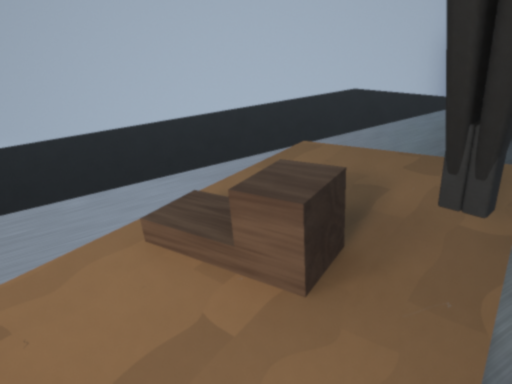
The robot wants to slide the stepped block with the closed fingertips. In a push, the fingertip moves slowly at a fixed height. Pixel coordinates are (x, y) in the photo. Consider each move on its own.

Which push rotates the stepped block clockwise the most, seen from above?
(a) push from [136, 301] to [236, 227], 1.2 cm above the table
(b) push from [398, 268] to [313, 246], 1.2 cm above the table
(a)

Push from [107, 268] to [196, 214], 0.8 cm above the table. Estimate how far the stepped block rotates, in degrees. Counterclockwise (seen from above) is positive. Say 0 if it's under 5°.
-29

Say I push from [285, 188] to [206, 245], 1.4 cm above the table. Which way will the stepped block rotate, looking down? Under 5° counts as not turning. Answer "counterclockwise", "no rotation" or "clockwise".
counterclockwise

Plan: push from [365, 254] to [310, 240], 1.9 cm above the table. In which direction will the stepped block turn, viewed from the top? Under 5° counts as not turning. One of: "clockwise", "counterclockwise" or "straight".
straight

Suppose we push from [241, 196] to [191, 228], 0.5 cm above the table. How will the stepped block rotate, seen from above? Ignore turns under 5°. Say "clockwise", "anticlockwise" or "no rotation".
anticlockwise

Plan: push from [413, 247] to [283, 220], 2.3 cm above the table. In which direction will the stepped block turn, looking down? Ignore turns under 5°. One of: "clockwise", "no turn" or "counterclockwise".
no turn

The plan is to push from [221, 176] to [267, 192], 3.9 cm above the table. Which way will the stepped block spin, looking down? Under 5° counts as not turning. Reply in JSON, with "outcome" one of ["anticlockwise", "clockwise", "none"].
{"outcome": "none"}

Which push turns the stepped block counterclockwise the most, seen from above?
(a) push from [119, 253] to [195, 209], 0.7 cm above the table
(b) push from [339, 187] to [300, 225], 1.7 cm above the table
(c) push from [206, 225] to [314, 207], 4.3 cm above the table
(c)
